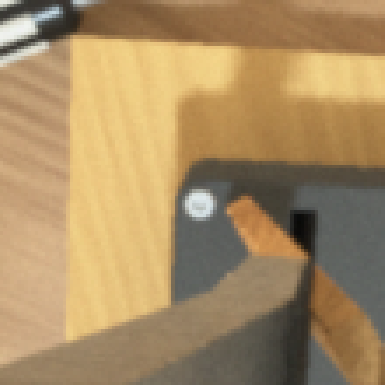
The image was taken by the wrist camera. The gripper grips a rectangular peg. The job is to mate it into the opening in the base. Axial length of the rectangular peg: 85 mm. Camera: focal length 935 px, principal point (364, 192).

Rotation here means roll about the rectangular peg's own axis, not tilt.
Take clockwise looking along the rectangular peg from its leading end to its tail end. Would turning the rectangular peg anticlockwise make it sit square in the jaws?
Yes

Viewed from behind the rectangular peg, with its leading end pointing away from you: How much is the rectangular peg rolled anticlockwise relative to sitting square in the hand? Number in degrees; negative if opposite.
31.9

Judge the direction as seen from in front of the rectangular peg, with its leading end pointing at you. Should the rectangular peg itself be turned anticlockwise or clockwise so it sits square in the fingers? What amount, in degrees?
Anticlockwise, 31.9 deg

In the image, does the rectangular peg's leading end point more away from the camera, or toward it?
Away
